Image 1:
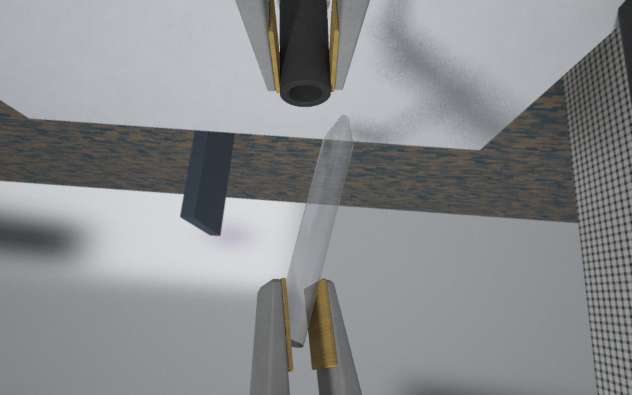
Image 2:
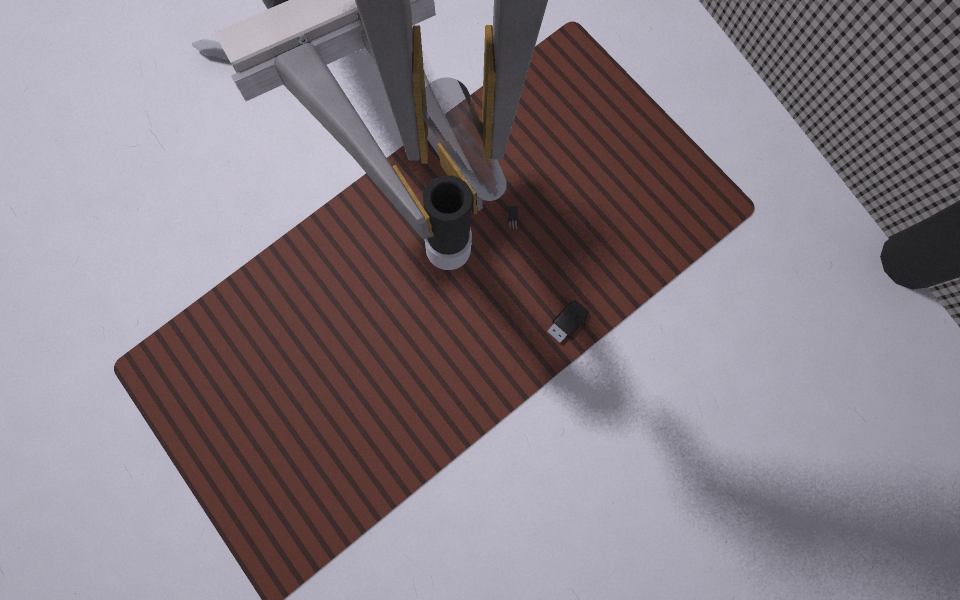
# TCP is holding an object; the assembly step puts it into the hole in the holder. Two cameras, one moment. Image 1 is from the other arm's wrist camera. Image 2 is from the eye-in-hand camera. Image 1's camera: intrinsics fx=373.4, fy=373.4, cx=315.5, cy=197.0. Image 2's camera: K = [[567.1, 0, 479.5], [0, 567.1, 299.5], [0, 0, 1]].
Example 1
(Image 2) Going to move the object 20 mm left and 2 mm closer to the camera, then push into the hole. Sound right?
Not yet. Swing the object's rear end 11 deg right and 13 deg farther from the camera, pivoting on its tip. Then make that move, and push it straight in.
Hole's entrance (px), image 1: (305, 95)
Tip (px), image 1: (344, 116)
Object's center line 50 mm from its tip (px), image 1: (318, 220)
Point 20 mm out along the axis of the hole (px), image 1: (306, 136)
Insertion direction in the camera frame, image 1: [-0.03, -0.97, 0.25]
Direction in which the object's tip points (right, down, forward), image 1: [0.25, -0.95, 0.18]
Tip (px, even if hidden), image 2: (493, 191)
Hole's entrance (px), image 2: (447, 197)
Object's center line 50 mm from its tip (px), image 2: (475, 159)
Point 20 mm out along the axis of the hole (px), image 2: (447, 177)
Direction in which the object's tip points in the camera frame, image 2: [0.15, 0.04, 0.99]
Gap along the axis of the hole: 6 mm
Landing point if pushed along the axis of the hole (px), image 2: (492, 197)
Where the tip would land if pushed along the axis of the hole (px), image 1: (344, 105)
